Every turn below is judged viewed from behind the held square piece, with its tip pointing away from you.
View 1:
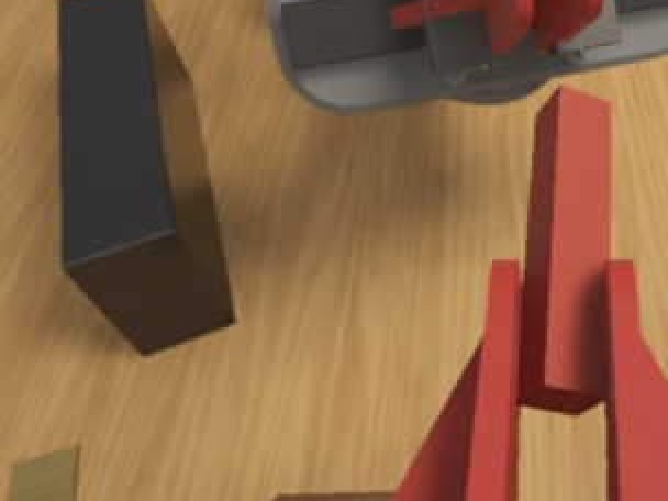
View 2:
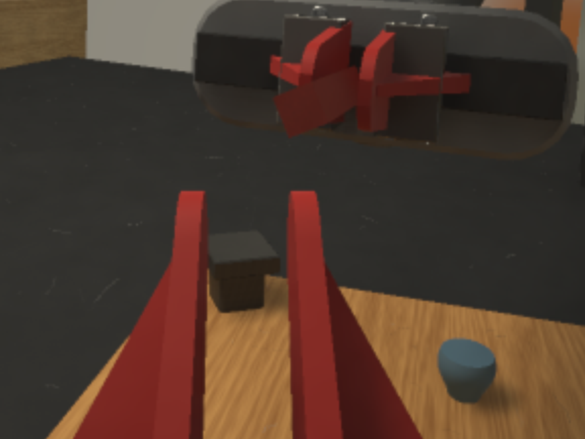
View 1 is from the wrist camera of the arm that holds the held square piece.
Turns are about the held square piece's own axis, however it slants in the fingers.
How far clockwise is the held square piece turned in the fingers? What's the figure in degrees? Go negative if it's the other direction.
27

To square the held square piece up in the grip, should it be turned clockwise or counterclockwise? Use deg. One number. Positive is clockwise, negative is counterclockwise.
-27
